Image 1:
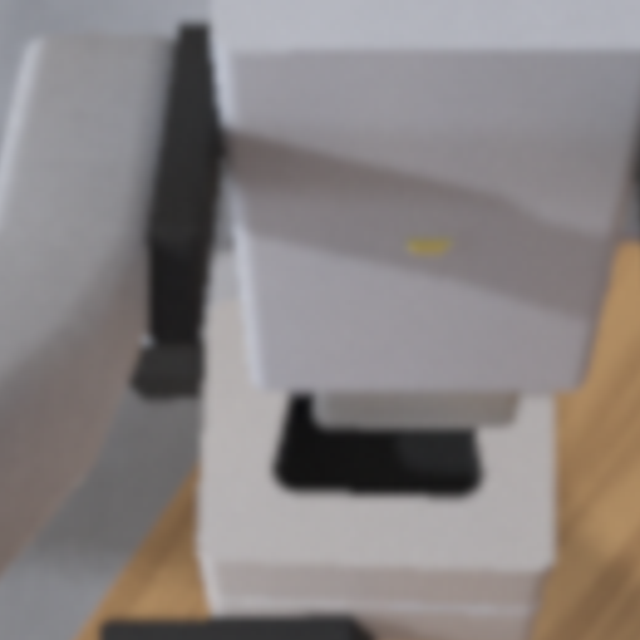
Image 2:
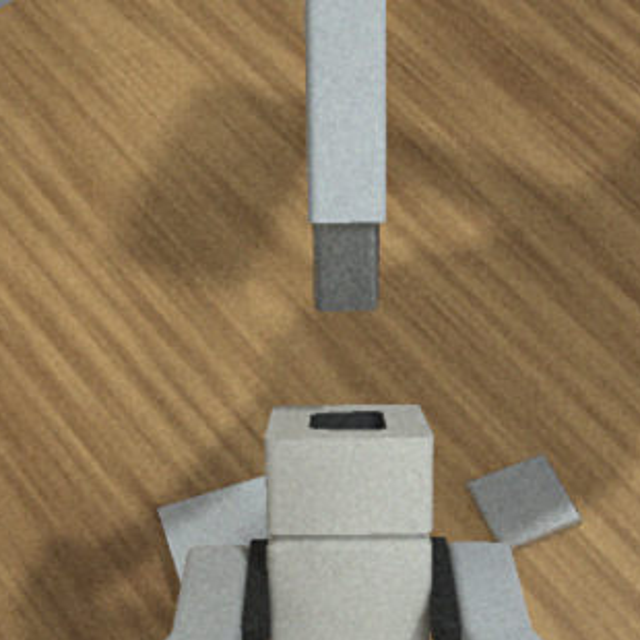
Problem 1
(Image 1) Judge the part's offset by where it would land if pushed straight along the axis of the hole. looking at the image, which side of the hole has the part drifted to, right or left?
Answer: right
